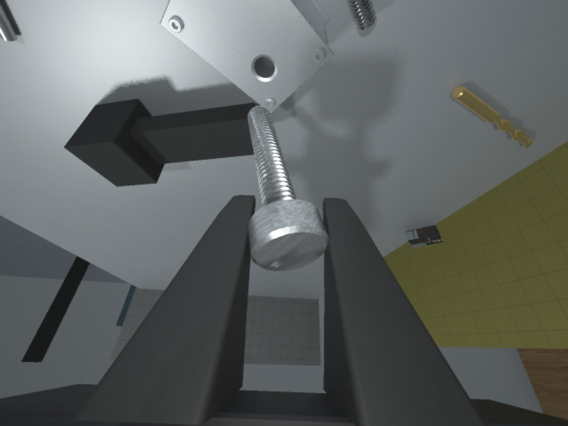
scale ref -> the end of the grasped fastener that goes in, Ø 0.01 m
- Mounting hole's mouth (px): [264, 68]
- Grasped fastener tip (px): [259, 116]
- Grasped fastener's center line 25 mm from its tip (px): [267, 150]
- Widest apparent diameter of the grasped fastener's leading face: 23 px
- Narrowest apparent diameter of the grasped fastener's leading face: 21 px
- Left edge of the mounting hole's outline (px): [253, 66]
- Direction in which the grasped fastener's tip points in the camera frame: [-0.20, -0.73, 0.65]
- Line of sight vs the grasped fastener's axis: 27 degrees

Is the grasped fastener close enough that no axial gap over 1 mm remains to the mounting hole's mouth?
No
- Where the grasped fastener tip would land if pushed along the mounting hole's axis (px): [266, 67]
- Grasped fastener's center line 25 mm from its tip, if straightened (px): [252, 160]

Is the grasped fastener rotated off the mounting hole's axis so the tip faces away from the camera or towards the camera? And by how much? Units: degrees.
Away, 13 degrees

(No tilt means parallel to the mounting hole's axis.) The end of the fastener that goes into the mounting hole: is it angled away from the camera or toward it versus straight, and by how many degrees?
Away from the camera, 13°

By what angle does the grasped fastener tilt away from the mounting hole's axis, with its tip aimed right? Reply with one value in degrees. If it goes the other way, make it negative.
-10

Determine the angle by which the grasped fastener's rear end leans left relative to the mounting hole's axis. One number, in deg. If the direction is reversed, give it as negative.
-10

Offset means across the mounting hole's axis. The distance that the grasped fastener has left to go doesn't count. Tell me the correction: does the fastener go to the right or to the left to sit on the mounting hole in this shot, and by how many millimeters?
To the left, 1.0 millimeters

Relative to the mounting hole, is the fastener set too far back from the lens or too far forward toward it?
Too far forward toward the lens, 1.1 mm.
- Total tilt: 17 degrees
